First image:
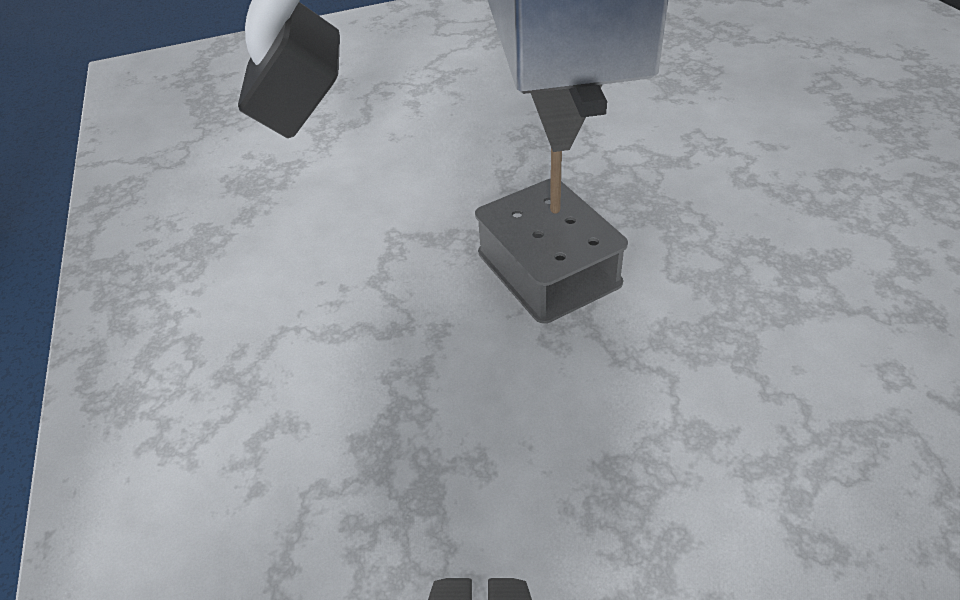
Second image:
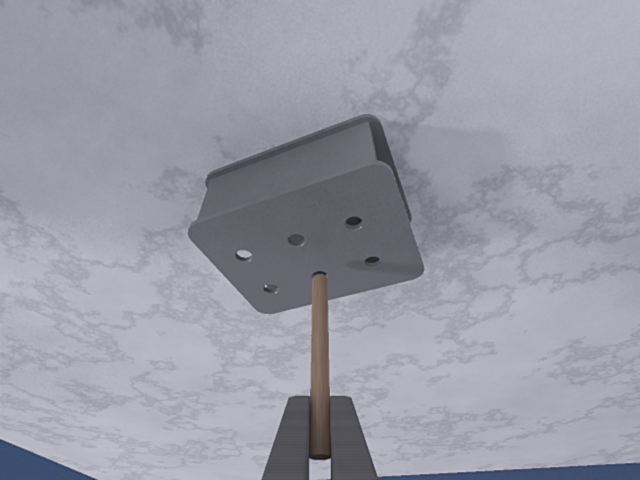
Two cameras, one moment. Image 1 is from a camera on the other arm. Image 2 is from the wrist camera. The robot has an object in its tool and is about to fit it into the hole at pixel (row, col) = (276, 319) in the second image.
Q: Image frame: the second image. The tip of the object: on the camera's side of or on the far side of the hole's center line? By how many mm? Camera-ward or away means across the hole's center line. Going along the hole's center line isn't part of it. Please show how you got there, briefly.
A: The second image: tip at x=320, y=275, hole at x=319, y=276
The first image: tip at x=555, y=212, hole at x=570, y=220
Let g be the gap along the axis, d the offset away from the second image's camera, and s the offset to the right in the second image
s ≈ 0.1 mm
In the second image it looks -0.2 mm out along the axis: 0.77 g + 0.63 d = -0.2
In the first image it looks -7.6 mm across the axis (right is positive): 0.97 d - 0.24 s = -7.6
Solving: g = 6.1 mm, d = -7.8 mm
=> 7.8 mm to the camera's side

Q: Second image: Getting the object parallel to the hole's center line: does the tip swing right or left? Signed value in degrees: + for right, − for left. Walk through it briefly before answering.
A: Tip at x=320, y=275
50 mm back along its center line: x=320, y=441
If it were straight, that would be at x=320, y=441
The difference has a component of 0.0 px left
At about 4.27 px/mm, that's 0.0 / 4.27 = 0.0 mm
Its back end leans asin(0.0 / 50) = 0° that way
=> 0
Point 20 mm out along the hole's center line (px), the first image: x=571, y=187
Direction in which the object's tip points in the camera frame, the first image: [0.06, 0.69, 0.72]
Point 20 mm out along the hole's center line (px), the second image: x=319, y=325
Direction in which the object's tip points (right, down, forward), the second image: [0.00, -0.71, 0.70]
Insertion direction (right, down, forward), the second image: [0.00, -0.71, 0.70]
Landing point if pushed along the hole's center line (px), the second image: x=320, y=261
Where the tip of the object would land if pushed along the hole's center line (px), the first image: x=555, y=222

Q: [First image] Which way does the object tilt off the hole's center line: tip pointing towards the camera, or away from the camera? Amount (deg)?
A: 0 degrees

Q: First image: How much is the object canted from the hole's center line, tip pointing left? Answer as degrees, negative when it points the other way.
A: 0

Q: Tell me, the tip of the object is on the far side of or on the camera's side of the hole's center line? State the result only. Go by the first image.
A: Camera's side

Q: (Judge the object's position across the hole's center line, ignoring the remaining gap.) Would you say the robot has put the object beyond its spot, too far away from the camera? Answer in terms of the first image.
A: No
